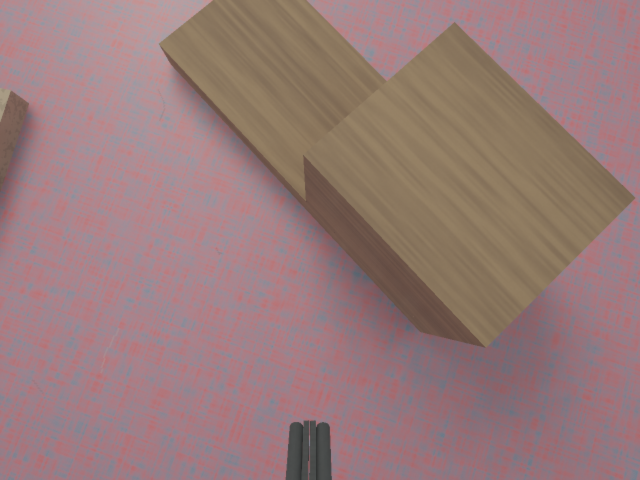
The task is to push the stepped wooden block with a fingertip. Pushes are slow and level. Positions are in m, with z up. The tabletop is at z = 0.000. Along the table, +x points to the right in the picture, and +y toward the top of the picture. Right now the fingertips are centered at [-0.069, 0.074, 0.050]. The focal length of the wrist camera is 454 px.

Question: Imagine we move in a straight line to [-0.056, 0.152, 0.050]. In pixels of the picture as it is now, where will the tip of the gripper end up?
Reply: [351, 169]

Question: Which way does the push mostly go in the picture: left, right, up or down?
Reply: up

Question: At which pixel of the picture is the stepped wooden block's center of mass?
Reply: [395, 173]

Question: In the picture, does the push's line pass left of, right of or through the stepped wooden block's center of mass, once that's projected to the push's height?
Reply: Left of it

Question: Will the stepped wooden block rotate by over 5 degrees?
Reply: Yes

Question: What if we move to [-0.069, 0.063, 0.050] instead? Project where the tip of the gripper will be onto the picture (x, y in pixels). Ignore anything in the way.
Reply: [309, 472]
